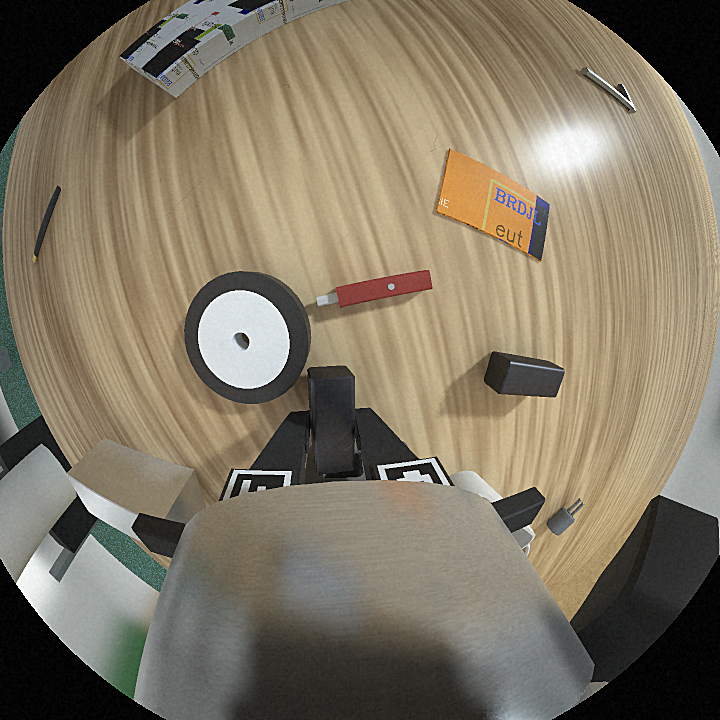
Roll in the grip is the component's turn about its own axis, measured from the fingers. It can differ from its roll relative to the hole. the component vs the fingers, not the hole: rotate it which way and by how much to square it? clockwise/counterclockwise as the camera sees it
clockwise, 7°
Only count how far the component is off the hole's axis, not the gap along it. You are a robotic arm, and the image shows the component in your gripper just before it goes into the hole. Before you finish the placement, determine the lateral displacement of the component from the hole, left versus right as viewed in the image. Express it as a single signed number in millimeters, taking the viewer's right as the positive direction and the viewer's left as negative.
-3.1 mm
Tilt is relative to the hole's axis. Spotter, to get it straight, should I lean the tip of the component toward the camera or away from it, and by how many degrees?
Away from the camera, 4°
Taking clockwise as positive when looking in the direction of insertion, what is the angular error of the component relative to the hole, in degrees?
-11°
